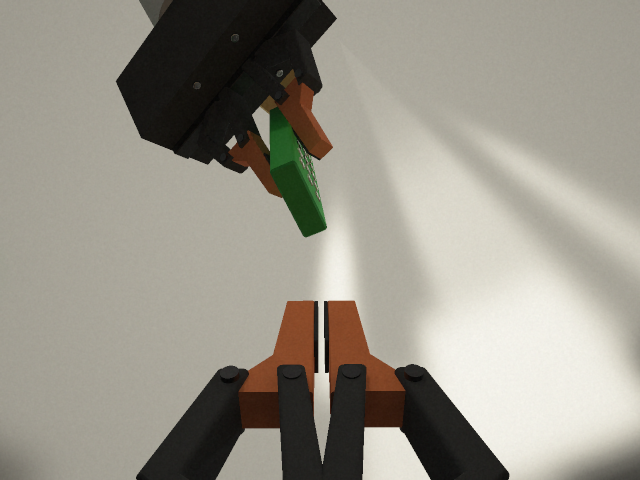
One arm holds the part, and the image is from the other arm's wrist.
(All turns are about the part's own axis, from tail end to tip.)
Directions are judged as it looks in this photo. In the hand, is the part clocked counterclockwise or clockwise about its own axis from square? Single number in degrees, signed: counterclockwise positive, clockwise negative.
-23

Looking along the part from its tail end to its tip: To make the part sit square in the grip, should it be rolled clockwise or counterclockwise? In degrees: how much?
23° clockwise

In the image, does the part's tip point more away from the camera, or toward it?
toward

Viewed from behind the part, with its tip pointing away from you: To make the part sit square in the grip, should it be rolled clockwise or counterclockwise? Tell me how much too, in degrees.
23° clockwise

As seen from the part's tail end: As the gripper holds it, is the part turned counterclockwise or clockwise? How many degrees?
23° counterclockwise
